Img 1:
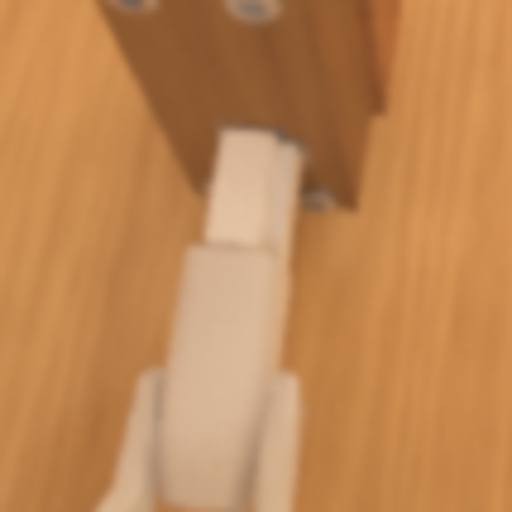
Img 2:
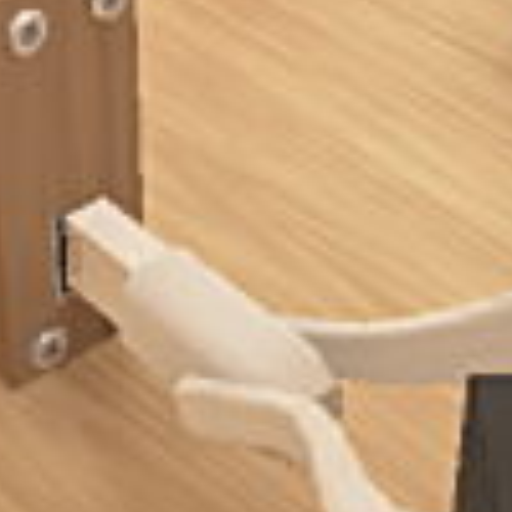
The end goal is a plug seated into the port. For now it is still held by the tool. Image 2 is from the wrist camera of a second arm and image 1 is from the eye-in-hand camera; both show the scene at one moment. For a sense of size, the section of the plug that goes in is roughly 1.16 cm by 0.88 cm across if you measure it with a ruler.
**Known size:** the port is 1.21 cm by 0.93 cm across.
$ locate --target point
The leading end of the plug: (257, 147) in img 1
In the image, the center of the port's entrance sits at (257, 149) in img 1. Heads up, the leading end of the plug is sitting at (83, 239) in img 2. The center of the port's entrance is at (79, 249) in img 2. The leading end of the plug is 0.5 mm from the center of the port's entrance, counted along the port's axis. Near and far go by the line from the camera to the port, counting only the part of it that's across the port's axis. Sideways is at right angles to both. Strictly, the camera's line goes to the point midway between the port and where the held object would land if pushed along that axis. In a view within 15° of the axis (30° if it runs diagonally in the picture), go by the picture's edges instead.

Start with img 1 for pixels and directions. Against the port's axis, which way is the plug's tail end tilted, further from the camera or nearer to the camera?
Further

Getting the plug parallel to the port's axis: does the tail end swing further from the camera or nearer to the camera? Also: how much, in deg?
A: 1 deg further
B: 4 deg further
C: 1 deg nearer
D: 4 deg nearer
D
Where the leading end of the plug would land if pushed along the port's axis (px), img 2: (81, 237)
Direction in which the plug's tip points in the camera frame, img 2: [-0.66, -0.43, 0.62]
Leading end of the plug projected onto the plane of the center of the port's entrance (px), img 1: (258, 143)
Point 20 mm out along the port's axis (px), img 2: (172, 317)
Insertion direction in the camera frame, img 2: [-0.66, -0.37, 0.65]
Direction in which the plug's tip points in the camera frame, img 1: [0.08, -0.89, 0.44]
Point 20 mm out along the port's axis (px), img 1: (231, 296)

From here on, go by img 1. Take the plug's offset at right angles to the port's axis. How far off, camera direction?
1.8 mm too close to the camera.

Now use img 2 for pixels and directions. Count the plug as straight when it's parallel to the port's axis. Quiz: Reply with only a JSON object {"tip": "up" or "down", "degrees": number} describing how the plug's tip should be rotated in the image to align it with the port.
{"tip": "down", "degrees": 2}

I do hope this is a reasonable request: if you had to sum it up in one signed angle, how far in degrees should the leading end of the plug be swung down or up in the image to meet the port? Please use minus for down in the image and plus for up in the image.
-2°
